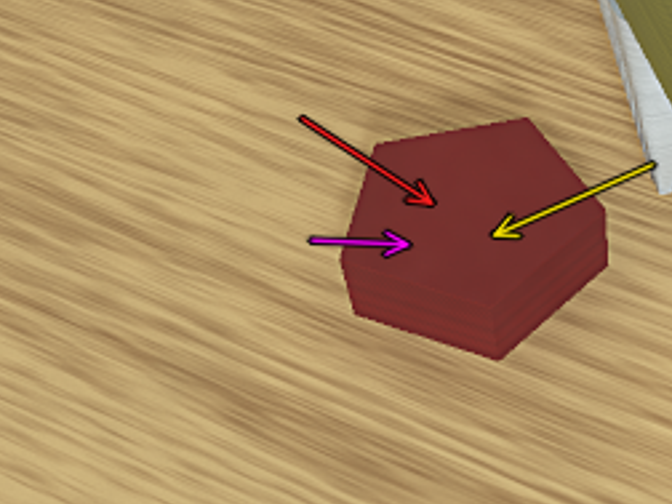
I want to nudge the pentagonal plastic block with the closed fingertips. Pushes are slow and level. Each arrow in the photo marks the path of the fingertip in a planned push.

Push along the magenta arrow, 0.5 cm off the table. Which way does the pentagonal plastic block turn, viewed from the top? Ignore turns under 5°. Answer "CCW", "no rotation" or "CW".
no rotation
